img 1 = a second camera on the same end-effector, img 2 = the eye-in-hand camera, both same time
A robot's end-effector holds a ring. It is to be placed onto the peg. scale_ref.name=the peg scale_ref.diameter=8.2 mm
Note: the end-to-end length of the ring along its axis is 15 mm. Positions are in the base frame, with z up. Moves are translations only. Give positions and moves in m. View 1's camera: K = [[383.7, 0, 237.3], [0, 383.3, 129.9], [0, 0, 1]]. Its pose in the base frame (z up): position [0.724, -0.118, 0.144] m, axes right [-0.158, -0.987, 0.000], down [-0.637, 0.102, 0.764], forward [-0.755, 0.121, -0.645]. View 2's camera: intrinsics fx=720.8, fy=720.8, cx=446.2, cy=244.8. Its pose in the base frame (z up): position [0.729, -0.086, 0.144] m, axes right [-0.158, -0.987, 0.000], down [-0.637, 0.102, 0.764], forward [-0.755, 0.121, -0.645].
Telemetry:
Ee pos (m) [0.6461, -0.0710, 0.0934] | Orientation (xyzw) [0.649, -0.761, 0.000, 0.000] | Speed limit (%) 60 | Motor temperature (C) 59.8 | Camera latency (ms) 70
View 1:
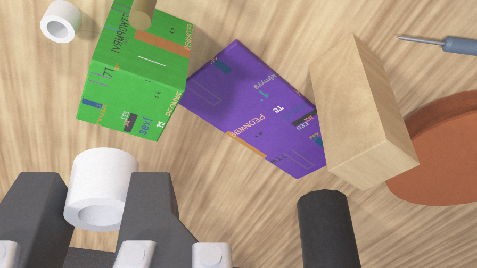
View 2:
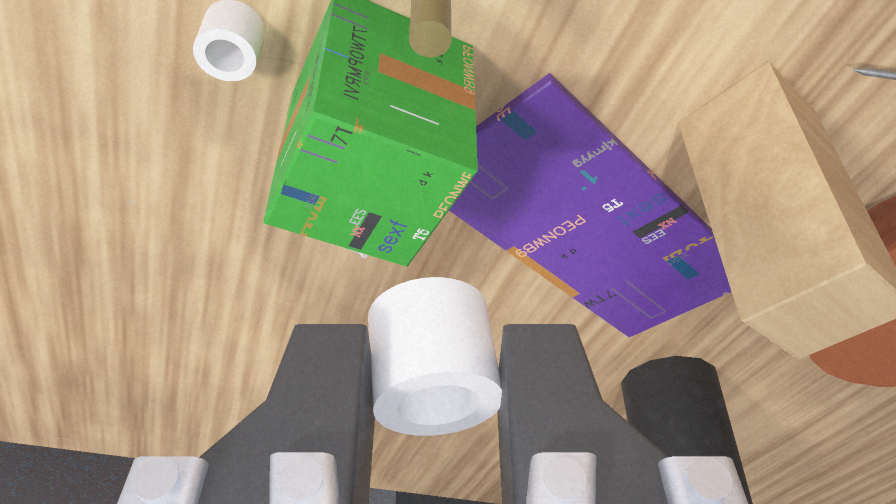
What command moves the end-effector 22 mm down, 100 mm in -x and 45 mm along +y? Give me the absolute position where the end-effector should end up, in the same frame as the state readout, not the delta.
[0.5461, -0.0260, 0.0714]

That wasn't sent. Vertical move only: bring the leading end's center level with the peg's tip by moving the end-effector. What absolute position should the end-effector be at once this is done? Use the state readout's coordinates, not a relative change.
[0.6461, -0.0710, 0.0323]
